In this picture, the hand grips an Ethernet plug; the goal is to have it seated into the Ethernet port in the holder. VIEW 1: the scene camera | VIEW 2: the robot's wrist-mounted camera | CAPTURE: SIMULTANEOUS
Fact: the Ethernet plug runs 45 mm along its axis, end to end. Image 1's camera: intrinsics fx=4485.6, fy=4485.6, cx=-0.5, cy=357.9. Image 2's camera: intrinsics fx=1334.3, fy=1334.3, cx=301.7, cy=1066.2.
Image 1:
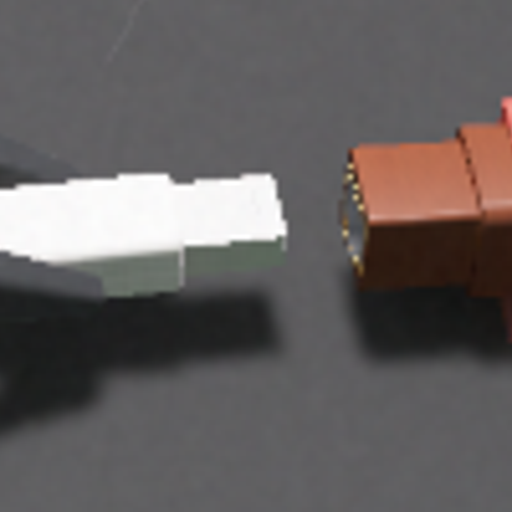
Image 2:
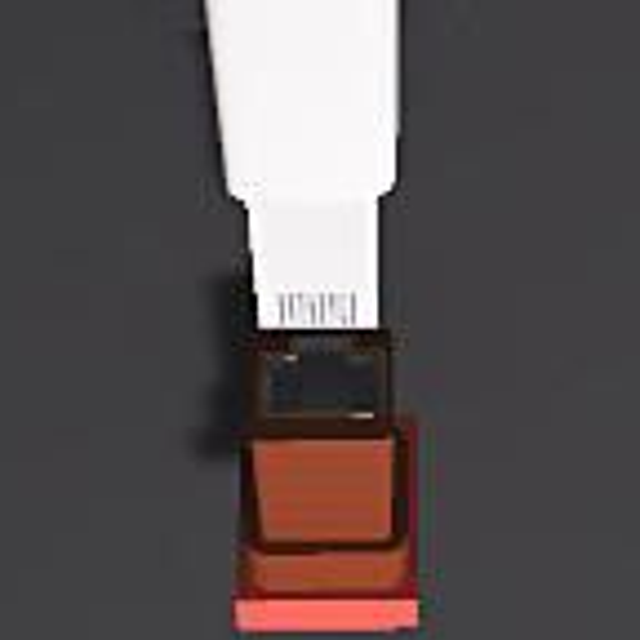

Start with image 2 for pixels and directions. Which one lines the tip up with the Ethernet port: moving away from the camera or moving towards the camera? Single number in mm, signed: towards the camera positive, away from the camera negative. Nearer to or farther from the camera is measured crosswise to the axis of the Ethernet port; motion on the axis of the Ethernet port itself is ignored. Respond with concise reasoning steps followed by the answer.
Image 2: tip at (319, 303), Ethernet port at (322, 383)
Image 1: tip at (278, 220), Ethernet port at (354, 219)
Let g be the gap along the axis, d the offset away from image 2's camera, and s the offset to the right in image 2
s ≈ 0.0 mm
In image 2 it looks 7.2 mm out along the axis: 0.69 g + 0.72 d = 7.2
In image 1 it looks 10.8 mm out along the axis: 0.98 g + 0.14 d + 0.14 s = 10.8
Solving: g = 11.1 mm, d = -0.7 mm
Answer: -0.7
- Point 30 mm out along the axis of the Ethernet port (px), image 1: (147, 232)
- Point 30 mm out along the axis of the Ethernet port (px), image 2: (312, 115)
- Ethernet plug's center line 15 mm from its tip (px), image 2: (312, 158)
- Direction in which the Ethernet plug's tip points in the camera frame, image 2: [0.06, 0.33, 0.94]
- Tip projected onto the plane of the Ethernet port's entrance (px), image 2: (323, 389)
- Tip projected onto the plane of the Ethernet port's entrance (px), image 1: (354, 215)
